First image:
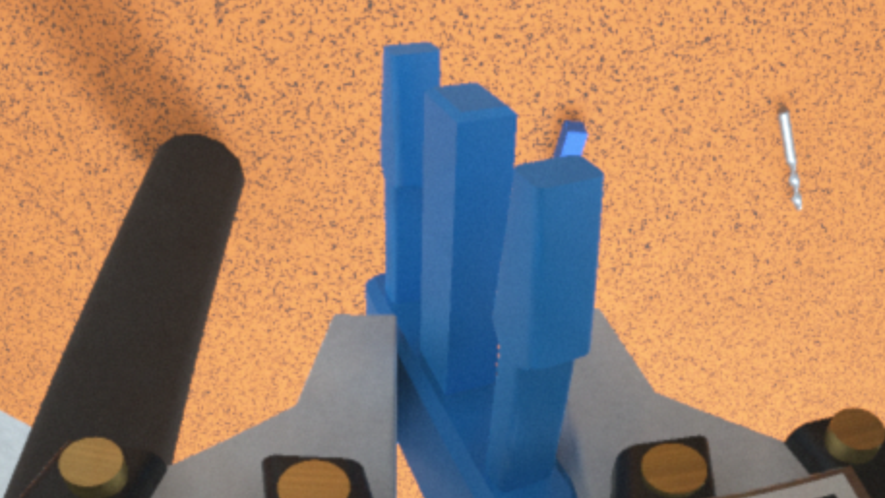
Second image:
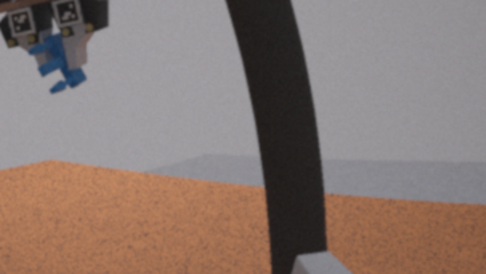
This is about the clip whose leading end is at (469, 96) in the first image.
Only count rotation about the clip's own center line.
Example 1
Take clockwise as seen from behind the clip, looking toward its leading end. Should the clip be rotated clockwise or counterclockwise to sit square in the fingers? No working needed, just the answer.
Counterclockwise
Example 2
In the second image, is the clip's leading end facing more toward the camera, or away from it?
Toward
